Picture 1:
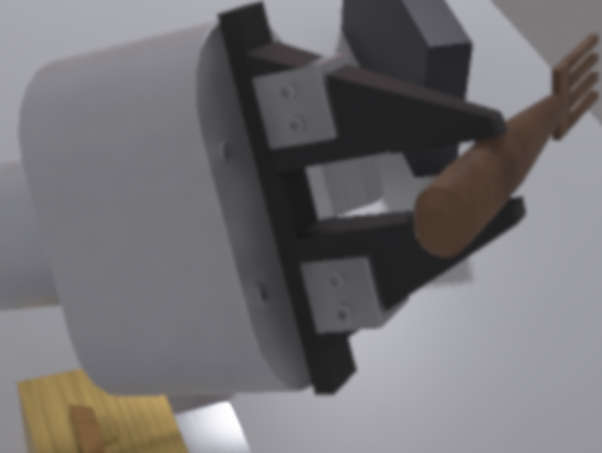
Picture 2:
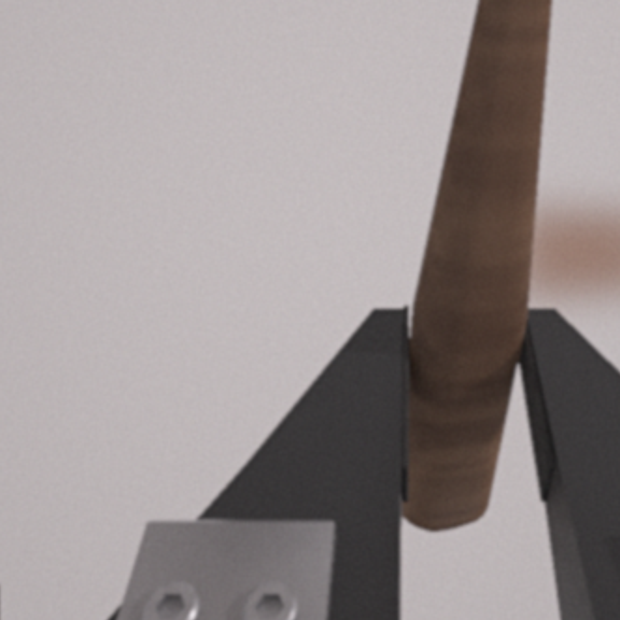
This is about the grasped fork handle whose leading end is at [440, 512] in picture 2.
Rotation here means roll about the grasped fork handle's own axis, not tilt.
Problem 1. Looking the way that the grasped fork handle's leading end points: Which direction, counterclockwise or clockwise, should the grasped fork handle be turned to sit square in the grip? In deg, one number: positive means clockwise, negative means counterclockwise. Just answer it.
14
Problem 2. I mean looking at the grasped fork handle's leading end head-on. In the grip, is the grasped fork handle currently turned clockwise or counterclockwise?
Clockwise
